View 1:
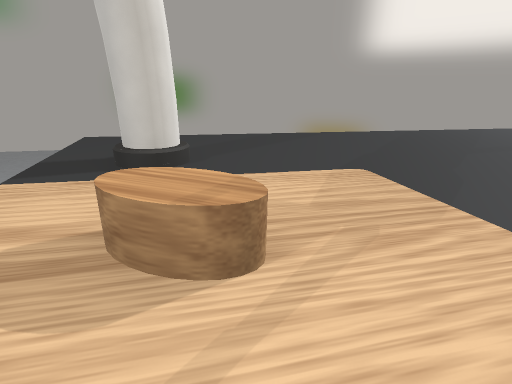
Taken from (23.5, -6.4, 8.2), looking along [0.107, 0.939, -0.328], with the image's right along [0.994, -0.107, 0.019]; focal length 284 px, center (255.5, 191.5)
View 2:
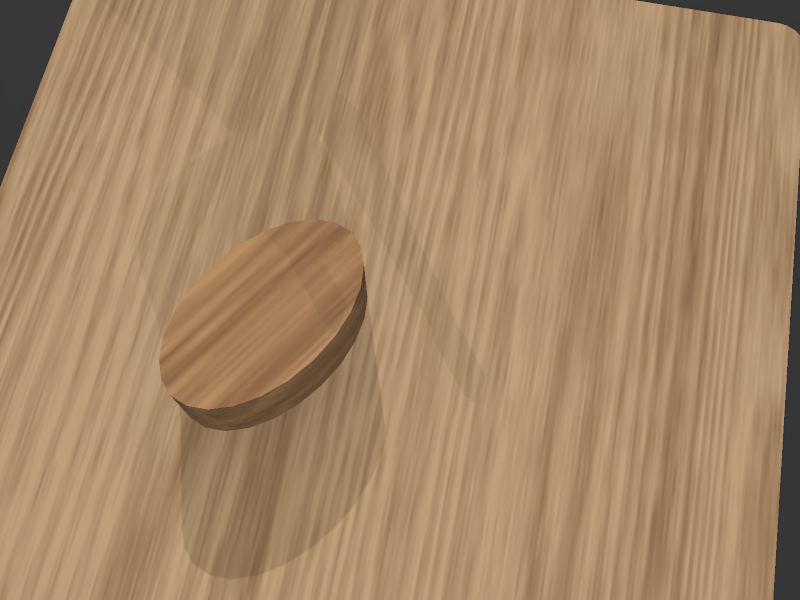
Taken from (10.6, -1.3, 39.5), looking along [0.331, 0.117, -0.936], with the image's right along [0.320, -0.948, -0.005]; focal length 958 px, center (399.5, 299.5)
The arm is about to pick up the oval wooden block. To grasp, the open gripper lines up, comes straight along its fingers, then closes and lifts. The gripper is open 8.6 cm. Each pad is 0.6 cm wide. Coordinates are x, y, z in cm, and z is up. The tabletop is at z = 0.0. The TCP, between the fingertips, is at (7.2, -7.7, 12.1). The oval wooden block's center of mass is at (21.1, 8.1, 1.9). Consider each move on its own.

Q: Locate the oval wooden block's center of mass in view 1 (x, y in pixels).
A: (180, 215)

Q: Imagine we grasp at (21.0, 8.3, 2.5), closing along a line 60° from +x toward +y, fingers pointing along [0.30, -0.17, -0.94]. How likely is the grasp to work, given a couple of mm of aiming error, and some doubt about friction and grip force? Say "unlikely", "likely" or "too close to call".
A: likely

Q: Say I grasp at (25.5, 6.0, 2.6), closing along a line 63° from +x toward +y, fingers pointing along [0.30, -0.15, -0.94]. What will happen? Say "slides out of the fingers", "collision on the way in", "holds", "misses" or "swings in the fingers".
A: slides out of the fingers

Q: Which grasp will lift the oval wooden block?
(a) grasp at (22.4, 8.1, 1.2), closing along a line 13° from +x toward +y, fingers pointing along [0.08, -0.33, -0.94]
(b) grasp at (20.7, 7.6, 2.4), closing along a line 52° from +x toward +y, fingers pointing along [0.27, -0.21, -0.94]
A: (b)

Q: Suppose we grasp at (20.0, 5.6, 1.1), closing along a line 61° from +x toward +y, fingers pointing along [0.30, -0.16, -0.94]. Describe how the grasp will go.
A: A finger hits the oval wooden block on the way in.

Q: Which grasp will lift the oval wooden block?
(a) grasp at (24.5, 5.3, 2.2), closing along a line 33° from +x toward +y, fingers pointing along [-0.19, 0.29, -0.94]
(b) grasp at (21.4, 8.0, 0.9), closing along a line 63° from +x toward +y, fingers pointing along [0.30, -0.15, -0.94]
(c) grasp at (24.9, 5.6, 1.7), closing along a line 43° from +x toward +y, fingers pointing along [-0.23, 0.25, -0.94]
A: (b)

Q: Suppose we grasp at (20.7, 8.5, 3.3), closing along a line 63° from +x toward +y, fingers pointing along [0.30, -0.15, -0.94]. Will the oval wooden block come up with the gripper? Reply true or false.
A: true

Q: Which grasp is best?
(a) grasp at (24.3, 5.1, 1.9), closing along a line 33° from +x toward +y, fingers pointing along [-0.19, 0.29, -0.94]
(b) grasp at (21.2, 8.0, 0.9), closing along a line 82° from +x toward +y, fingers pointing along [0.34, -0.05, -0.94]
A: (b)

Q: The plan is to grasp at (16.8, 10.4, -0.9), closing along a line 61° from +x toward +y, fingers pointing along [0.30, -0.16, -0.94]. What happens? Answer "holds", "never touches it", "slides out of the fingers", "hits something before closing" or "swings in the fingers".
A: hits something before closing
